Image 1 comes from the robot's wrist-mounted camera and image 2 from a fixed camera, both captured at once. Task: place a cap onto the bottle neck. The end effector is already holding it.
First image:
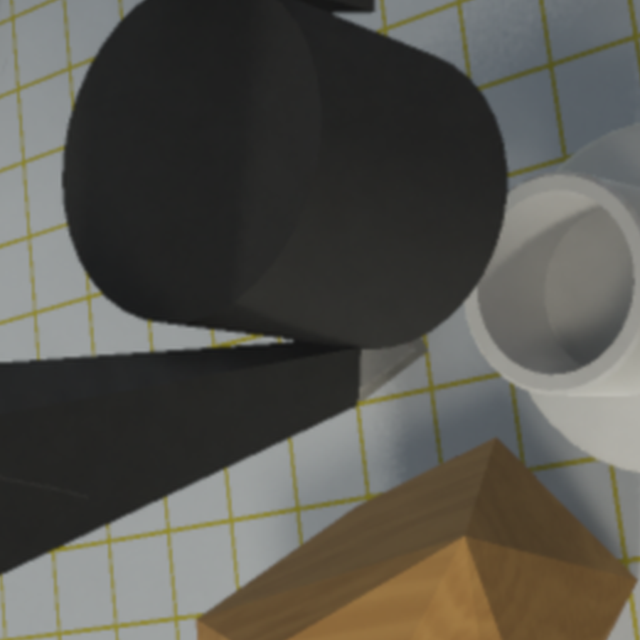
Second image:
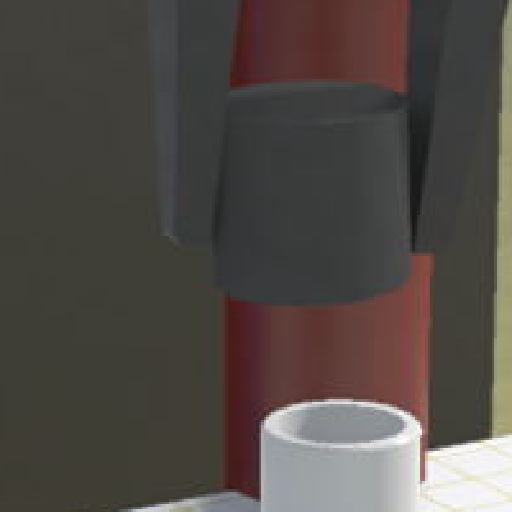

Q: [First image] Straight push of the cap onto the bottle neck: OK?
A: No. Tilt the cap's tail end 3° toward the bottom of the picture, pivoting on its leading end. Shift the cap 6.5 mm toward the bottom of the picture and 5.9 mm nearer to the camera. Then push it straight on.
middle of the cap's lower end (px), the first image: (382,198)
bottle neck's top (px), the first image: (553,282)
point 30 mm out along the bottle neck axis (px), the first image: (403,263)
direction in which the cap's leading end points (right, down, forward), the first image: [0.55, 0.15, 0.82]
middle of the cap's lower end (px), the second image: (312,278)
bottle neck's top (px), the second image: (341,423)
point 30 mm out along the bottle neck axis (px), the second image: (343,254)
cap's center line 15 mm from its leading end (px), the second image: (309,191)
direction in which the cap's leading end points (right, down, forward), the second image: [0.00, 0.95, 0.31]
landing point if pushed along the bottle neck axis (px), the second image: (311,436)
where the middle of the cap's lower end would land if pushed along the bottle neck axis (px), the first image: (520,223)
